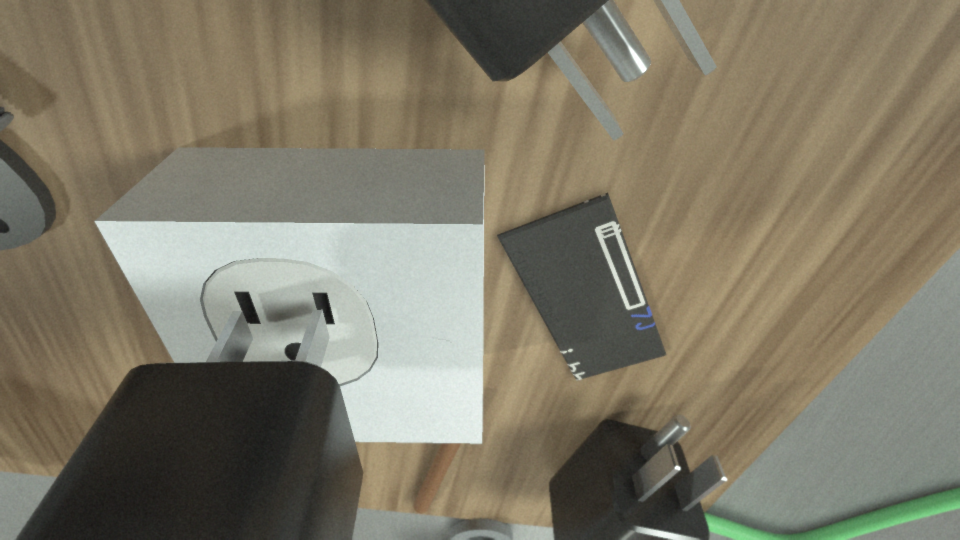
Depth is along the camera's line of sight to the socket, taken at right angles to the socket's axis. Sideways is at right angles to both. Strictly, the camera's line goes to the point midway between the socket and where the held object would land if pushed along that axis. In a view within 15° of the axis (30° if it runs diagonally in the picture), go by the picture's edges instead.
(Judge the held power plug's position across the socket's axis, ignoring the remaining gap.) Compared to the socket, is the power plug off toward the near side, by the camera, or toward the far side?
Toward the far side, 1 mm.

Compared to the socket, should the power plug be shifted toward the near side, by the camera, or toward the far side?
Toward the near side, 1 mm.

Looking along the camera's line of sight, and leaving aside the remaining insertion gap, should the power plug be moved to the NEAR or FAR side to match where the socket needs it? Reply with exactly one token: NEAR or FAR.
NEAR

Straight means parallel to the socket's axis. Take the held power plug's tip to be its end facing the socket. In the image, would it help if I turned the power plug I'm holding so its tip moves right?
Yes
